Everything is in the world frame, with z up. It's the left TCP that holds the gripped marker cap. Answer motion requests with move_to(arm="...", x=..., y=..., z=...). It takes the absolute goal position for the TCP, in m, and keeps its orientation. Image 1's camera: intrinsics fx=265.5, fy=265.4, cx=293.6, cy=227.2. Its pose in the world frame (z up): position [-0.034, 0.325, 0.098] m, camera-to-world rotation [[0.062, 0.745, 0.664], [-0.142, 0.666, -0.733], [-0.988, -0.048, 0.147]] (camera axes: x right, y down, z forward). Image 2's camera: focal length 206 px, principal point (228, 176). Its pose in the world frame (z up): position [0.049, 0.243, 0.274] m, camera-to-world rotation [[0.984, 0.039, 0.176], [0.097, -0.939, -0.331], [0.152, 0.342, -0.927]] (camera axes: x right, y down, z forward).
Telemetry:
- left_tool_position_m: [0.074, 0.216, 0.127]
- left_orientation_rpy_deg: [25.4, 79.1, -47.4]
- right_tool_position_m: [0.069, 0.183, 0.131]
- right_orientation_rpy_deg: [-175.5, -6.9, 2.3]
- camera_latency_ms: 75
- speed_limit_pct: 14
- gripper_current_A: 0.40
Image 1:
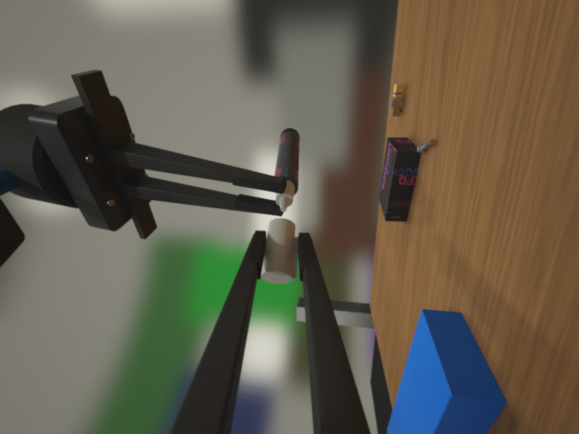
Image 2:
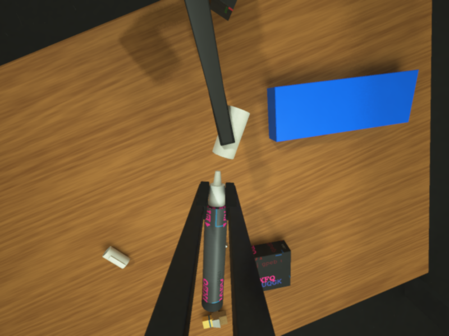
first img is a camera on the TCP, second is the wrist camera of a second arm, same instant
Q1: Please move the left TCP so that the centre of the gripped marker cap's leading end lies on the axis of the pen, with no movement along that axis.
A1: move_to(arm="left", x=0.071, y=0.216, z=0.127)
